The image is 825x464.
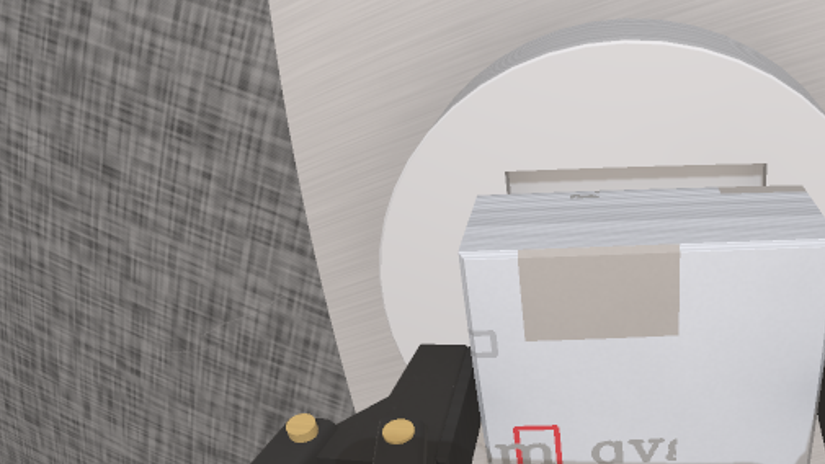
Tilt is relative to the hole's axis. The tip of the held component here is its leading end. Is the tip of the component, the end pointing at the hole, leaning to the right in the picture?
No

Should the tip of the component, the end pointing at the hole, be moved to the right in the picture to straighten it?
Yes

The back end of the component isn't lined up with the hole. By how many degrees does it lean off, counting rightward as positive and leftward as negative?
+3°

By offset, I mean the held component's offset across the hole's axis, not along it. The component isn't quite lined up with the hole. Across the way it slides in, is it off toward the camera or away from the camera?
toward

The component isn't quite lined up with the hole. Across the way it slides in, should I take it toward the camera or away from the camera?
away

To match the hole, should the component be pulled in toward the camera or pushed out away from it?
Pushed out
